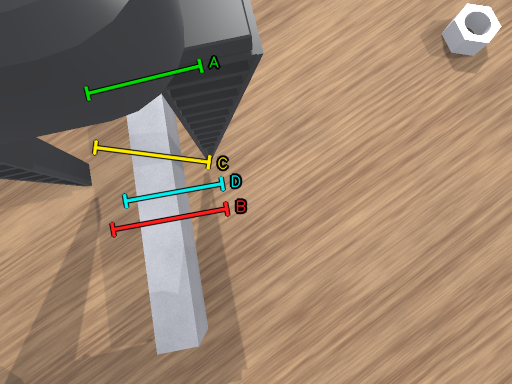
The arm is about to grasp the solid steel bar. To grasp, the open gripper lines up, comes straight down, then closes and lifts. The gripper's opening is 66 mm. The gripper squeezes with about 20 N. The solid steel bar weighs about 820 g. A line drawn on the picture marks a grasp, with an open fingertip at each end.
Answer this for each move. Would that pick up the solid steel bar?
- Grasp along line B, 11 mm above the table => Yes
